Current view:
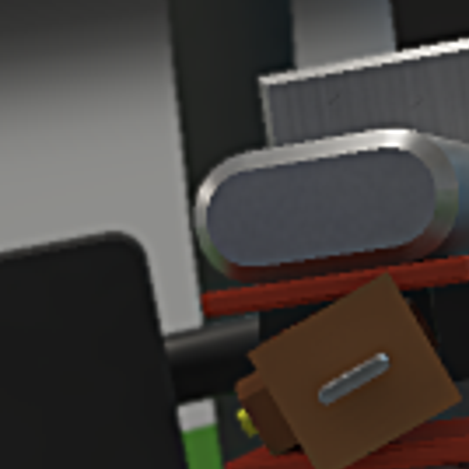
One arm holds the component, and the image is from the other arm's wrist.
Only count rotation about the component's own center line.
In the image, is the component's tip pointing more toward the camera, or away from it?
toward
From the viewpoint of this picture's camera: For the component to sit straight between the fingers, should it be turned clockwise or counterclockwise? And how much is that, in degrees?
clockwise, 22°
